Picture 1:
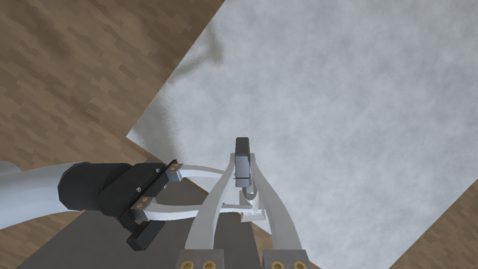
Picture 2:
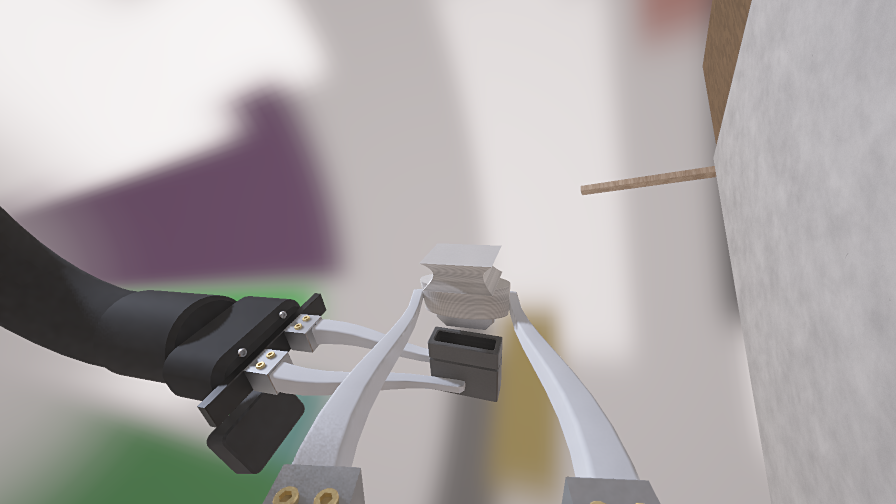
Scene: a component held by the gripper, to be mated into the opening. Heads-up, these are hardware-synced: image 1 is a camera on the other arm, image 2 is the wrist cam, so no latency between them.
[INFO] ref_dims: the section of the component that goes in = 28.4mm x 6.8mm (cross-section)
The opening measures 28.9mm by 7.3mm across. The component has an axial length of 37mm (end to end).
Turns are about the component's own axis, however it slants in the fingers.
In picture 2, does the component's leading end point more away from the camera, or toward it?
Away

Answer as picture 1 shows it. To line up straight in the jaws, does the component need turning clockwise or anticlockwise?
Clockwise

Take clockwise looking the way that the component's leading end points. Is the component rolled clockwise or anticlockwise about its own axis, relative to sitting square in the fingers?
Clockwise
